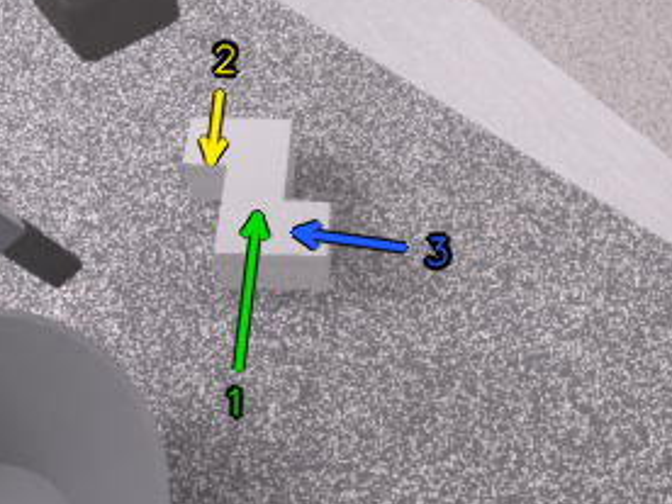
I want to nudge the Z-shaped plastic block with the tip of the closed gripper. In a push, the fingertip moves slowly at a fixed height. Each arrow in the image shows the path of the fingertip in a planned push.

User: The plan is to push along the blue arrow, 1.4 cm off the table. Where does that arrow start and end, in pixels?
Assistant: From (403, 247) to (296, 232)

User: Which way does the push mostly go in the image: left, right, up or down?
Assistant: left

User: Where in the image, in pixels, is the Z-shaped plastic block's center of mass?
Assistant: (257, 201)

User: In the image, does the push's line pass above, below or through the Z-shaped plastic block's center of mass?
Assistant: Below it

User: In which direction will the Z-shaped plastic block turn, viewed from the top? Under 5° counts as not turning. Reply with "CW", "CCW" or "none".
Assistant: CW
